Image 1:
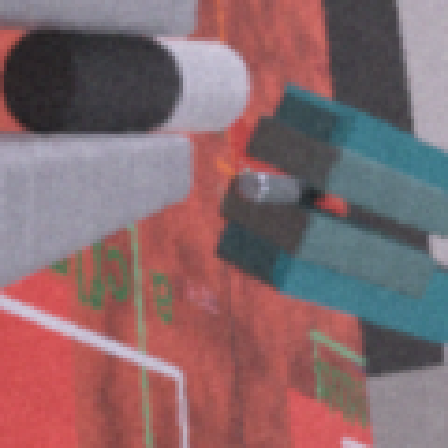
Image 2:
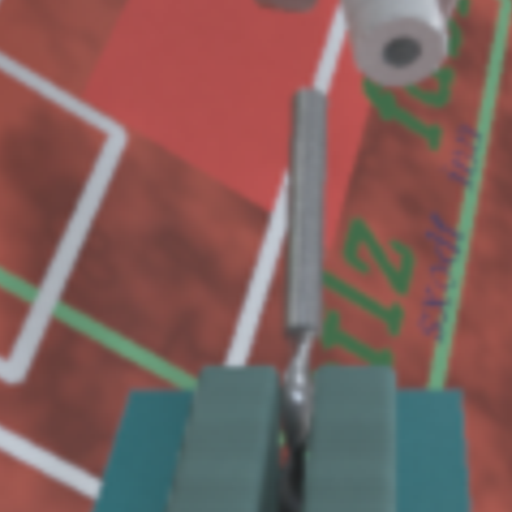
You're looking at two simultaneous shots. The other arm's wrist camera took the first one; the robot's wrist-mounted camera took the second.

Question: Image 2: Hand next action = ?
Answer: Swing the held drill bit's tail end 12 degrees to the right and 12 degrees nearer to the camera, pivoting on its leading end. Shift the held drill bit 9.4 mm to the right and 5.6 mm further from the camera. Then slide it straight in.

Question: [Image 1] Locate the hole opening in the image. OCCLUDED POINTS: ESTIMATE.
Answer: (211, 86)

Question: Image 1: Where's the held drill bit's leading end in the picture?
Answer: (250, 185)

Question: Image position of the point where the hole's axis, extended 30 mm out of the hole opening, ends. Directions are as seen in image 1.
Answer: (325, 90)

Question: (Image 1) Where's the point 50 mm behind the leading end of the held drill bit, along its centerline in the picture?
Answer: (312, 192)

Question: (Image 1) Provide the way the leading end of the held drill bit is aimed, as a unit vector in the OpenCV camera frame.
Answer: [-0.12, -0.04, -0.99]

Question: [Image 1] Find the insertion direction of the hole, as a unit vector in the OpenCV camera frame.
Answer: [-0.40, 0.02, -0.92]

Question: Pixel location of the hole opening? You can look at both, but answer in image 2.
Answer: (401, 52)

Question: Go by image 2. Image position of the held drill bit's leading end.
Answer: (309, 96)

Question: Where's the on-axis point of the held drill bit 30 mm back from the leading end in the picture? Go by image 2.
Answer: (298, 397)

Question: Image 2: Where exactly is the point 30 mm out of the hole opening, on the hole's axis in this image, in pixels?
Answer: (462, 276)

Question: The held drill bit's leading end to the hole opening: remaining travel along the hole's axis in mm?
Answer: 9.4 mm

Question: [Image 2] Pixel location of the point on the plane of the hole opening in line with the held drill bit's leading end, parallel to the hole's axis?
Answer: (296, 31)

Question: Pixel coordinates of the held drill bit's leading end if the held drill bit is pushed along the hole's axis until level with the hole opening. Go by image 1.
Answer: (211, 189)

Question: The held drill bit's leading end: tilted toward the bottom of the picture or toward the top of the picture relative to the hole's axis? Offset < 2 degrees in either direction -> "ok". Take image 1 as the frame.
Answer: Up
